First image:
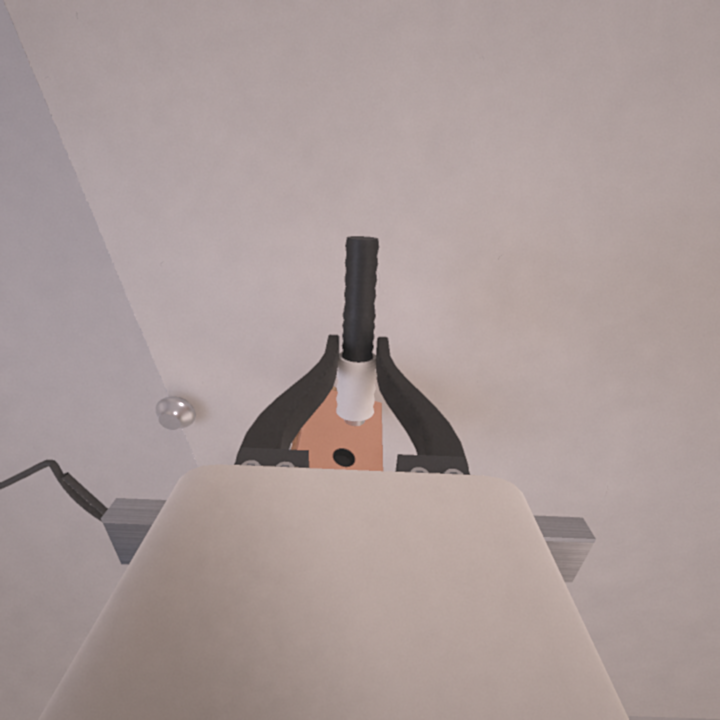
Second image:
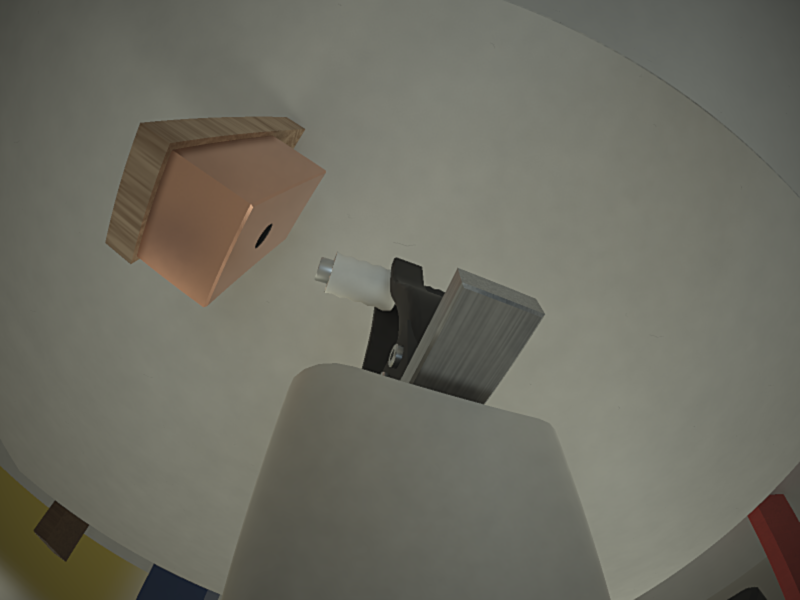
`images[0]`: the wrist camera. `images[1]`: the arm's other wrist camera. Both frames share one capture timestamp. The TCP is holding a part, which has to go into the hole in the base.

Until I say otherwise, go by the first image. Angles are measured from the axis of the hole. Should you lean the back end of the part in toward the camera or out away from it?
toward
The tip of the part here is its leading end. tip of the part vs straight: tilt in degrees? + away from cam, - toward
-6°
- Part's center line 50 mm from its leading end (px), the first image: [359, 316]
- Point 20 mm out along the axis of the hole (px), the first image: [355, 429]
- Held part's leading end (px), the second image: [317, 268]
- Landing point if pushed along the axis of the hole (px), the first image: [340, 456]
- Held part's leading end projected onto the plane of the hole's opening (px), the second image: [265, 232]
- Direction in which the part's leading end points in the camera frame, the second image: [-0.93, -0.29, -0.23]
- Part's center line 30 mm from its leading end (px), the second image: [388, 290]
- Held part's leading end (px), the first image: [354, 420]
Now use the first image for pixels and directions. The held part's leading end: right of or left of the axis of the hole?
Left
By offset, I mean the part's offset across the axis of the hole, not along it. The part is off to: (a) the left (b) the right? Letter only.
a
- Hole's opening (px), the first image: [344, 457]
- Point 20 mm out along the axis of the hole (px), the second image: [303, 263]
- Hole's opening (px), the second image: [263, 236]
